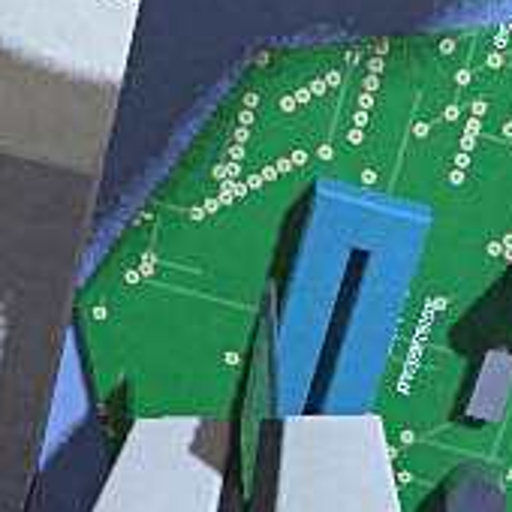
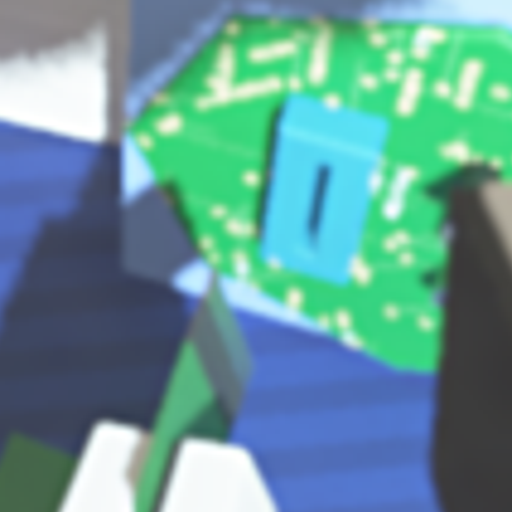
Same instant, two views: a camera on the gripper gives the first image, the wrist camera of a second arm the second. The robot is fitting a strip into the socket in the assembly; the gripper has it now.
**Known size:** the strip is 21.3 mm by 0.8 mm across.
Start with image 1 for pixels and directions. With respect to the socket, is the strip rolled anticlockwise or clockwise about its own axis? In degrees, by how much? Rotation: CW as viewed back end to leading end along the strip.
17° anticlockwise
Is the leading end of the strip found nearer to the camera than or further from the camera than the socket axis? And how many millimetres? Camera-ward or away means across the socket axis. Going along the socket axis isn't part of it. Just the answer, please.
2.9 mm nearer
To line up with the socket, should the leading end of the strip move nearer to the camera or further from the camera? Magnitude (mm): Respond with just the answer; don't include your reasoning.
2.9 mm further
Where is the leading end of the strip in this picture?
[274, 396]
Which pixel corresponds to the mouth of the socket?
[329, 353]
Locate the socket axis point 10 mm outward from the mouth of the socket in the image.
[327, 394]
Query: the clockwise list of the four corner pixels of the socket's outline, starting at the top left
[351, 248], [369, 253], [308, 451], [292, 447]
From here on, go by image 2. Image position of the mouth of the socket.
[314, 211]
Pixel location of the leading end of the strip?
[233, 318]
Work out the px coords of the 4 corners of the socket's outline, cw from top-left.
[316, 162], [330, 166], [312, 256], [298, 252]
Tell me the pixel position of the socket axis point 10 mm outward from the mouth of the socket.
[292, 280]
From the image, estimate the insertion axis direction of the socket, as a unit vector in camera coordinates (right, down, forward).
[0.34, -0.80, 0.49]
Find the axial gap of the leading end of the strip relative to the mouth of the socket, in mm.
18.1
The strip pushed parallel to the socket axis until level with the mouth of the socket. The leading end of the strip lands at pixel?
[275, 191]
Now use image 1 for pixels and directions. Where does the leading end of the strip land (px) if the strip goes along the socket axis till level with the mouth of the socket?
[285, 322]
